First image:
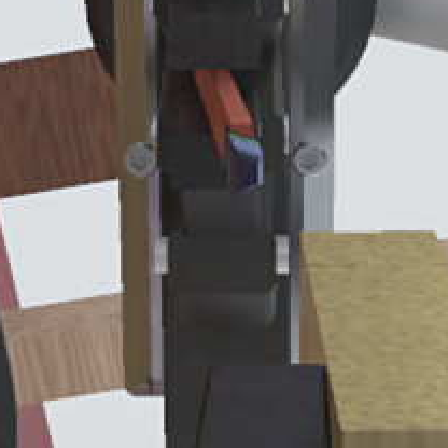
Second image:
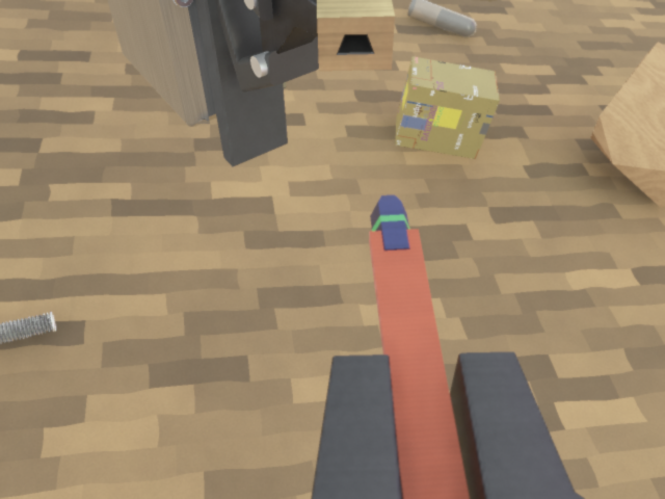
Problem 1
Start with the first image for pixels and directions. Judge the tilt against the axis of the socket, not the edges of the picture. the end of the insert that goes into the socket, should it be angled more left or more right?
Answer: left
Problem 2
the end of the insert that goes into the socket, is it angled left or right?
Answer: right
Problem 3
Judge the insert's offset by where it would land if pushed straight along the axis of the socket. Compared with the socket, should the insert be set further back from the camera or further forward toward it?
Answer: Further back
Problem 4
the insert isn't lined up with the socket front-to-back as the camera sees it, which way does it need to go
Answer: back, away from the camera
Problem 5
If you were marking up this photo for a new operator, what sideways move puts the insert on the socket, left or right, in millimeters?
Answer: Right, 6 mm
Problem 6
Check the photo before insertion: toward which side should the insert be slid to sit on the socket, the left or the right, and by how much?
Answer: The right, 6 mm
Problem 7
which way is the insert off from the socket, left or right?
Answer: left
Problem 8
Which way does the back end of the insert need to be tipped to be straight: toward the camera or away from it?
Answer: The back end needs to be tipped away from the camera.
